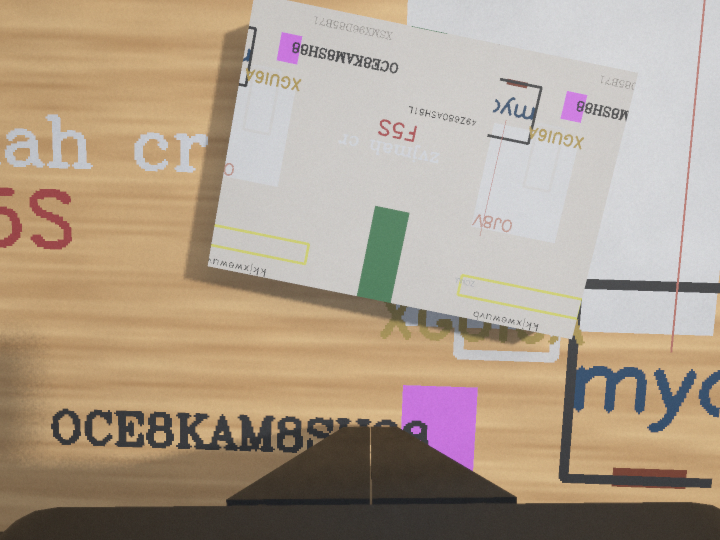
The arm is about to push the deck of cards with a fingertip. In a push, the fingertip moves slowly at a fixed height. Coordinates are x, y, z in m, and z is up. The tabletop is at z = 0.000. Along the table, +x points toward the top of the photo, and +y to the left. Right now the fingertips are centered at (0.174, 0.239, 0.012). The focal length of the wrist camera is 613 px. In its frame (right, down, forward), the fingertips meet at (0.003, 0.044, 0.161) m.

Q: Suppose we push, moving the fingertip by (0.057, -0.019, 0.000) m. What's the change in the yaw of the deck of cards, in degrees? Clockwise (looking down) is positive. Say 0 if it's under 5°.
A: -16

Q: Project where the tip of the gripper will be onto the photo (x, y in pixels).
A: (445, 217)

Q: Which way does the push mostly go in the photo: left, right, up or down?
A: up

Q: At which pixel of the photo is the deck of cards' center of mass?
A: (415, 173)

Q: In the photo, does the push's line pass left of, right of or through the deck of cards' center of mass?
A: Right of it
